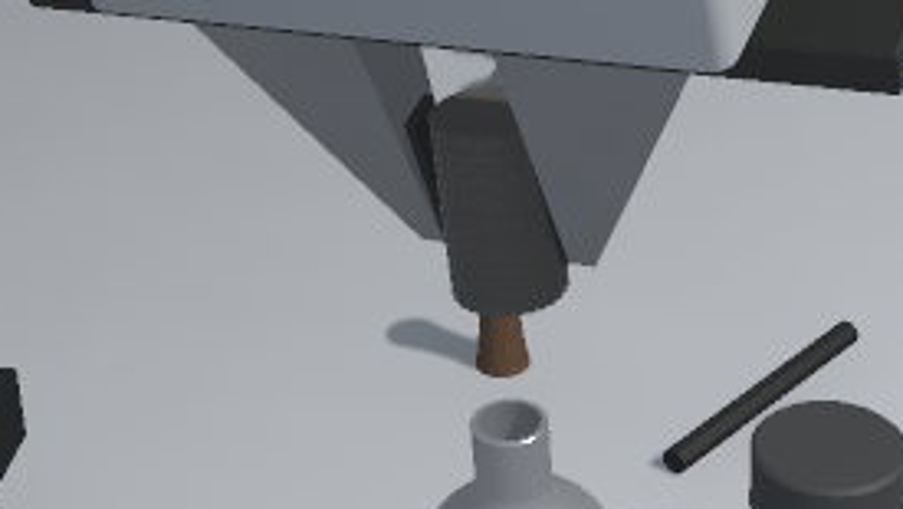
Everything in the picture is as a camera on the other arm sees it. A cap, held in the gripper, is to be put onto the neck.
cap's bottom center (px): (510, 286)
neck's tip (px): (509, 420)
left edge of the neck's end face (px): (469, 423)
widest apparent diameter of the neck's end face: 79 px
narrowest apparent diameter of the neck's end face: 47 px
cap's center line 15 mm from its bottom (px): (500, 198)
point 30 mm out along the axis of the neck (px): (496, 260)
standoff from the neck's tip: 2.62 cm
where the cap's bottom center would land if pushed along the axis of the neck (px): (520, 425)
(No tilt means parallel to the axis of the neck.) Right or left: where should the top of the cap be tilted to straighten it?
right
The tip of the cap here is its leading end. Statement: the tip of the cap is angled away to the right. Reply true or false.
true
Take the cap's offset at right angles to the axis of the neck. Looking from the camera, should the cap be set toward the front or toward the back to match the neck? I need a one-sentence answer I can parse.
It should be set toward the back.
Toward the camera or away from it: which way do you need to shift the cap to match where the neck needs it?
Away
